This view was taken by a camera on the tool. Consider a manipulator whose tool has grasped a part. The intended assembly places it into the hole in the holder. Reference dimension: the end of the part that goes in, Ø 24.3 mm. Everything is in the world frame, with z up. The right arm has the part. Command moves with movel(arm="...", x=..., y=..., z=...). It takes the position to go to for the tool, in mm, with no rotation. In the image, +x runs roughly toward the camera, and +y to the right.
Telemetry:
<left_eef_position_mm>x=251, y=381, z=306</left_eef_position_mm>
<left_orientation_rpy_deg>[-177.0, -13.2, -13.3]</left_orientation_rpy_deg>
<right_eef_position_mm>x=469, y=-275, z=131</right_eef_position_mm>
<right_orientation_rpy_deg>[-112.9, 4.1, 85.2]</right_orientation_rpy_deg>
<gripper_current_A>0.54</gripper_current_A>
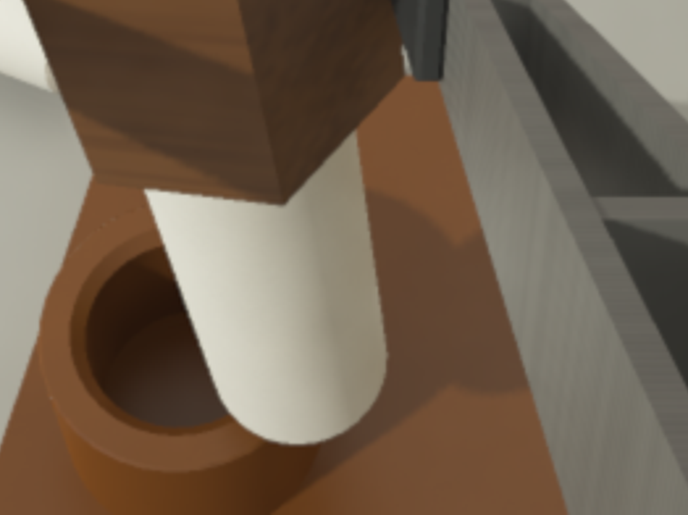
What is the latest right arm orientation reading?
[-112.9, 4.1, 85.2]

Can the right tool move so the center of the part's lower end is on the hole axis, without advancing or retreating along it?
movel(arm="right", x=459, y=-291, z=131)

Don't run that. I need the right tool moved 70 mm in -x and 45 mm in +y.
movel(arm="right", x=399, y=-230, z=131)
